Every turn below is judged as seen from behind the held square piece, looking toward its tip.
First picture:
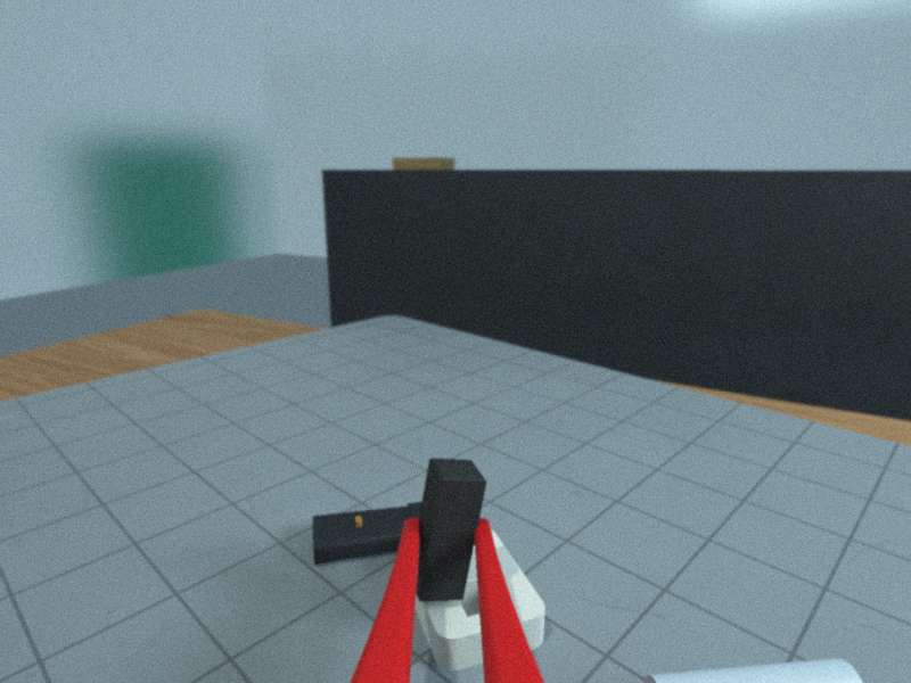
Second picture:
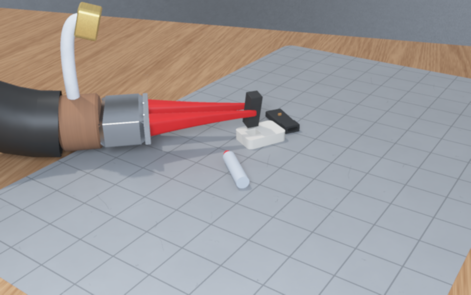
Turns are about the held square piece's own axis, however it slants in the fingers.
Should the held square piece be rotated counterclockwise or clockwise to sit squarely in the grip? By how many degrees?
clockwise, 16°
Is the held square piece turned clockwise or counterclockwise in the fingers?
counterclockwise
